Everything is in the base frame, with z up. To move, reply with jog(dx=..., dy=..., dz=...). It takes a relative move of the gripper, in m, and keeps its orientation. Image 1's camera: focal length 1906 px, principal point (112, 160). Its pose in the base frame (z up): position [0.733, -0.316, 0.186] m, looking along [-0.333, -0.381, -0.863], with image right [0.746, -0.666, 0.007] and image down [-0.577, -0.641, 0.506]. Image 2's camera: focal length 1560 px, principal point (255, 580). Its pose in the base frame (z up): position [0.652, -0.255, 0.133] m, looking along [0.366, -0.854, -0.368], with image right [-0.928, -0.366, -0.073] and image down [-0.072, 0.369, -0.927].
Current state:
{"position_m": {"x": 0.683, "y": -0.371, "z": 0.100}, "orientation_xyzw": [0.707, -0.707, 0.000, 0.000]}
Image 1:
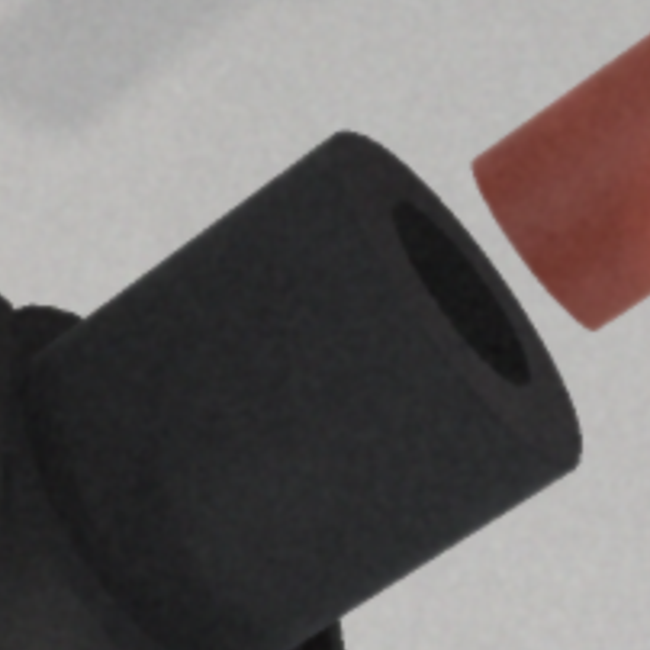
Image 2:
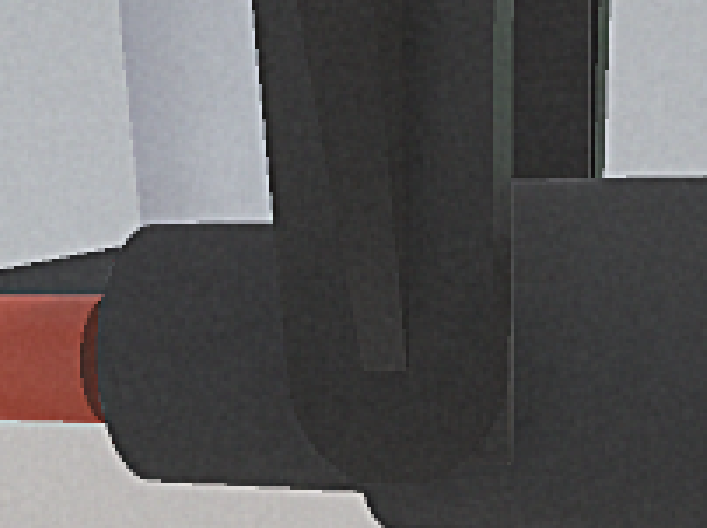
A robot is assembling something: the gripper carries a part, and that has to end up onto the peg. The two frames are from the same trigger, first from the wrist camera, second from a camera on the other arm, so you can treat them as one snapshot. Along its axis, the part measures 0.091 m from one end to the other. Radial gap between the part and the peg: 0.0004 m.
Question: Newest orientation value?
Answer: [0.707, -0.707, 0.000, 0.000]

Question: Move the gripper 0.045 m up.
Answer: jog(dx=0.000, dy=0.000, dz=0.045)

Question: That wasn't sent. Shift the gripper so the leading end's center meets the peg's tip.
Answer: jog(dx=0.005, dy=-0.001, dz=-0.001)
